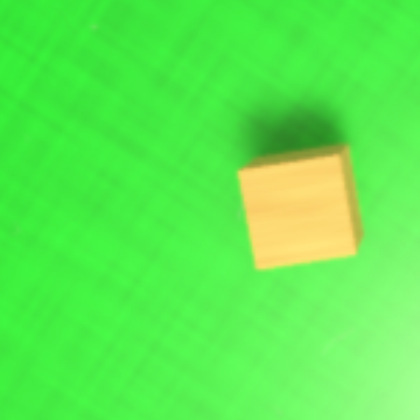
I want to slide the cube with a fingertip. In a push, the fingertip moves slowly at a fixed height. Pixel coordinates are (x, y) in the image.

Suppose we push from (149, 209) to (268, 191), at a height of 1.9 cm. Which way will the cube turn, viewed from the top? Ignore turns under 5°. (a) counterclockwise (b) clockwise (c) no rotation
b
